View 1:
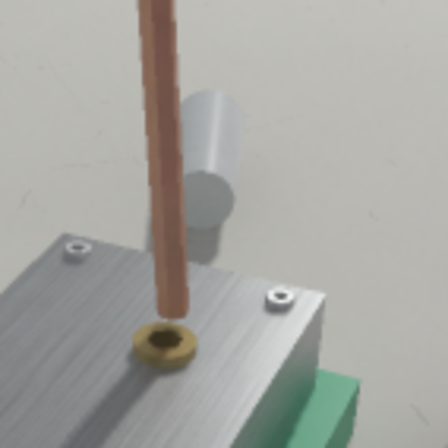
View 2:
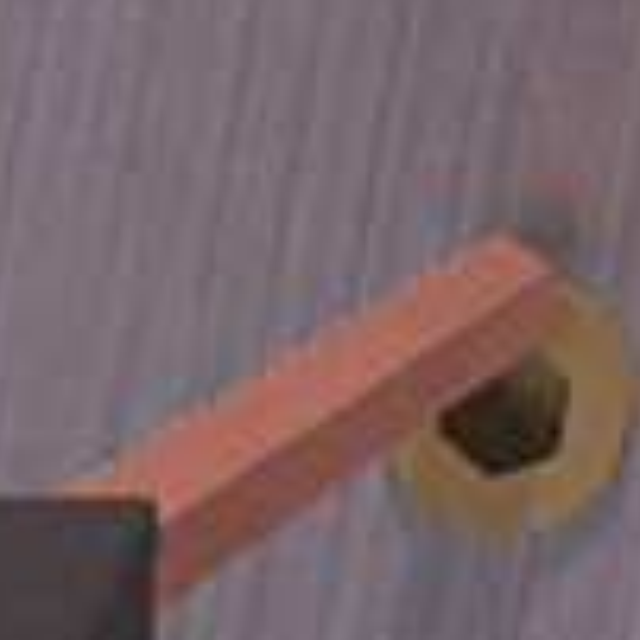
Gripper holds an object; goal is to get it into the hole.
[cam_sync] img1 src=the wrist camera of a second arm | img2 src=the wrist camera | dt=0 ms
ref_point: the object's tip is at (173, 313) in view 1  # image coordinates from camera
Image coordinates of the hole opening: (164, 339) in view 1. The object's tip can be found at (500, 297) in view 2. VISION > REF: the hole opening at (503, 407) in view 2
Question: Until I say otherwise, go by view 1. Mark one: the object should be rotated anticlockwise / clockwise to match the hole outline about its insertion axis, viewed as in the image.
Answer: clockwise

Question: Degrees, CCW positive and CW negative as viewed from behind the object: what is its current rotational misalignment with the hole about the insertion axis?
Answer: 9°

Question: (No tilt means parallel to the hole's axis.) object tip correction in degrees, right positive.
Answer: -5

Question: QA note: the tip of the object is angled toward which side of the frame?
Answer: Right

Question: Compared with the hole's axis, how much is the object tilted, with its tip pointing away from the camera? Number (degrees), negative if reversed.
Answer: -1

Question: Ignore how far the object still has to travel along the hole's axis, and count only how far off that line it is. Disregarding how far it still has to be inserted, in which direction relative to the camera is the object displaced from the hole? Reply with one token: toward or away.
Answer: away

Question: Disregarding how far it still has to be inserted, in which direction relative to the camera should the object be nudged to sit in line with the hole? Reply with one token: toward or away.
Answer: toward
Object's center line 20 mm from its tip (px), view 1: (166, 191)
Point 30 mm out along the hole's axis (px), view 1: (171, 152)
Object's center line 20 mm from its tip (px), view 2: (313, 418)
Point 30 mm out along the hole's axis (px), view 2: (285, 624)
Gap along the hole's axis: 1.8 mm
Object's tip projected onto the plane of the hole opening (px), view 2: (510, 287)
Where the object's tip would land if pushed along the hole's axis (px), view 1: (173, 323)

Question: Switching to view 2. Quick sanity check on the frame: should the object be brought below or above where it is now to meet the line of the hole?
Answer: Below

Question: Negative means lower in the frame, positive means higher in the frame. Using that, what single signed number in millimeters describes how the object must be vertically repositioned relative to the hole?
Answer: -4.4 mm
